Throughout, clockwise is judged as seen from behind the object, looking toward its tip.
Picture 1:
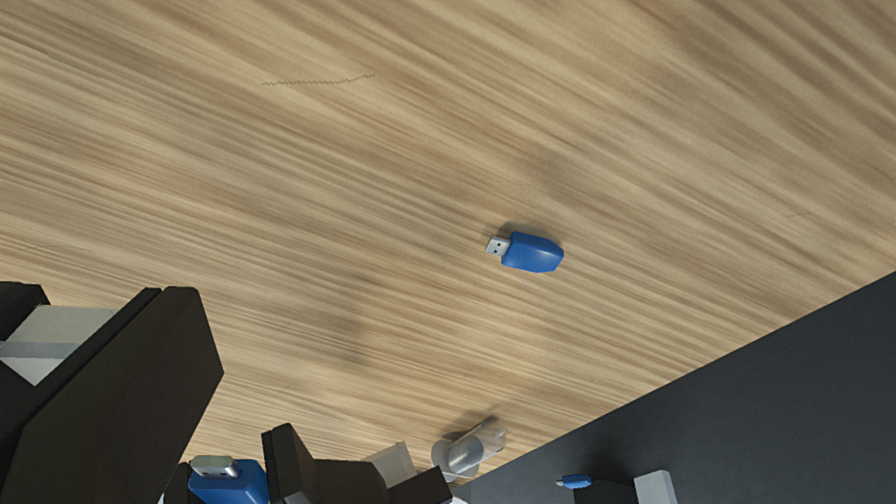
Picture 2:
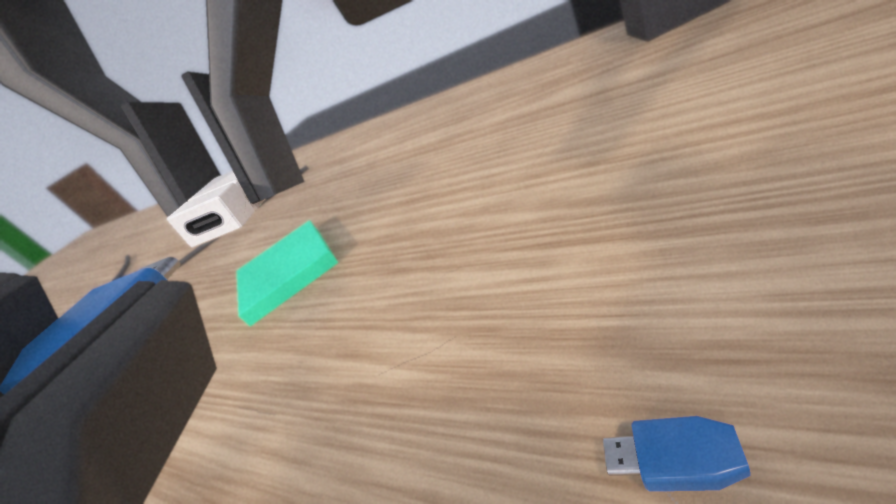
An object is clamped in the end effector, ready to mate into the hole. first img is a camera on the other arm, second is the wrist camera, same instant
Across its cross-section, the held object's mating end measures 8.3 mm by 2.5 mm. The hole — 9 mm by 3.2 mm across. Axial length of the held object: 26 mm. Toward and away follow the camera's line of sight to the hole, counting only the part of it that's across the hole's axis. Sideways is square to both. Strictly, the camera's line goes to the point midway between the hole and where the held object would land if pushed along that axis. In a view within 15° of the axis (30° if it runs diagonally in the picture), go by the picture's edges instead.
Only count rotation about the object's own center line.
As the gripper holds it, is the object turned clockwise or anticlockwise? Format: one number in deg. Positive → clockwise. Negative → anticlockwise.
-25
